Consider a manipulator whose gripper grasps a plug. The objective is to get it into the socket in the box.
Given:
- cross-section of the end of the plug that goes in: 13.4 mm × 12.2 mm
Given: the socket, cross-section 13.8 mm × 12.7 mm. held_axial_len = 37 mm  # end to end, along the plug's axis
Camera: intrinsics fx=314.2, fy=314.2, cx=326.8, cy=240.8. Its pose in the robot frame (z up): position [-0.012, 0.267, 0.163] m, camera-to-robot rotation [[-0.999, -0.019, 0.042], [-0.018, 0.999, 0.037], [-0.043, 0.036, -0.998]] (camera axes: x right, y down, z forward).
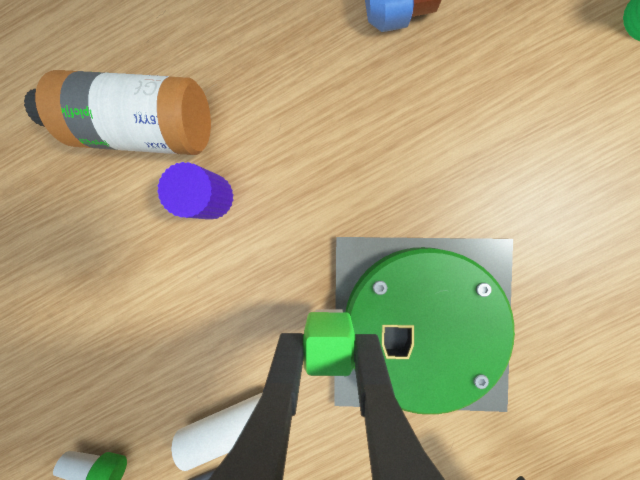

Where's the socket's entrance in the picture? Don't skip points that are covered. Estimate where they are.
(397,342)

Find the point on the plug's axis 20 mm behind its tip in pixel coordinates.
(328,339)

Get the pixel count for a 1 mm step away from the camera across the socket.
2.1

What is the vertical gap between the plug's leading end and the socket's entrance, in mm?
2.8 mm

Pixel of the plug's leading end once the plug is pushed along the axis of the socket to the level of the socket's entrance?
(329,322)

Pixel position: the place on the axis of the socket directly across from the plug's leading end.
(399,344)

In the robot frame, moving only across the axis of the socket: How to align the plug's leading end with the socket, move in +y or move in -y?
+y

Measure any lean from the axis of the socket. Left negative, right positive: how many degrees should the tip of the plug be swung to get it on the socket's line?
2°

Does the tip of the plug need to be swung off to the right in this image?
Yes.

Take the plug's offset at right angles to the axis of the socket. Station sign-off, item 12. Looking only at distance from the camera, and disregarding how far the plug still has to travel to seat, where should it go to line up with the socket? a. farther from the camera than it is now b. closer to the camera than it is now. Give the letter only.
a

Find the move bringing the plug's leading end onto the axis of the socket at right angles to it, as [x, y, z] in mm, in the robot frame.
[-31.9, 8.3, 0.0]

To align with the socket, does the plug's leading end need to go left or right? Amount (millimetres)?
right, 29.1 mm

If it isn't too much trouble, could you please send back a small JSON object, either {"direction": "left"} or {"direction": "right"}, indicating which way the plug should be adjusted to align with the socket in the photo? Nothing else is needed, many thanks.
{"direction": "right"}

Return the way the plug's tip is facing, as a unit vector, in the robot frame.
[0.04, 0.00, -1.00]

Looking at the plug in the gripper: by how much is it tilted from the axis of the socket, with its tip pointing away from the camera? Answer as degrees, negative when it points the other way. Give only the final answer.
-1

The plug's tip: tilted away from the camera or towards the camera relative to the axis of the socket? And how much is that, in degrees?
towards, 1°

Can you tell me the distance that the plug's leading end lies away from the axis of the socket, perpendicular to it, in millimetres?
33.0 mm
